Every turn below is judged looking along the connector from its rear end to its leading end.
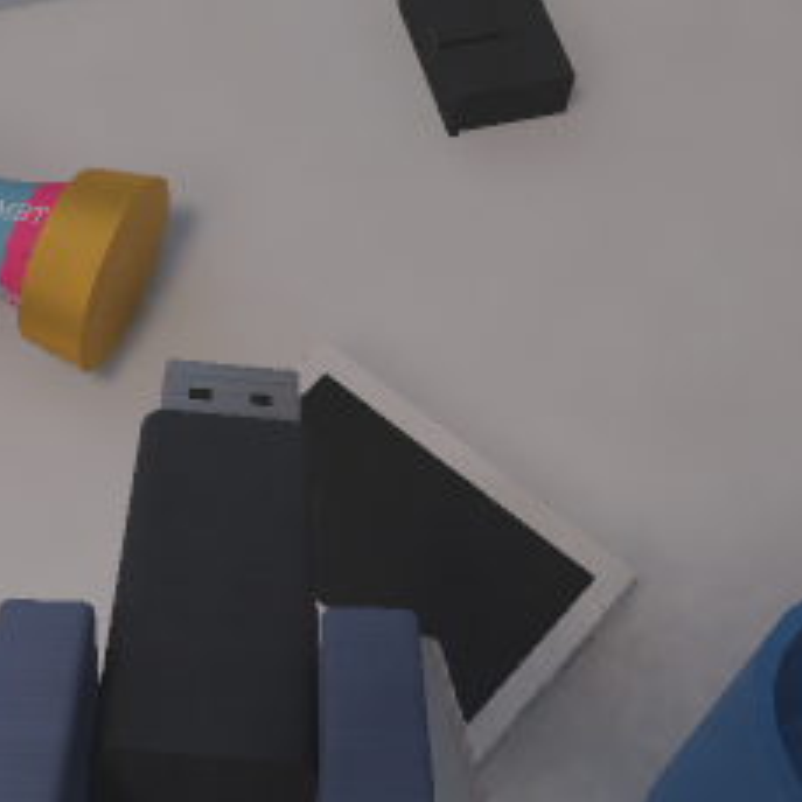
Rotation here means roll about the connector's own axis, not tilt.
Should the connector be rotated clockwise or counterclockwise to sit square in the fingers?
counterclockwise
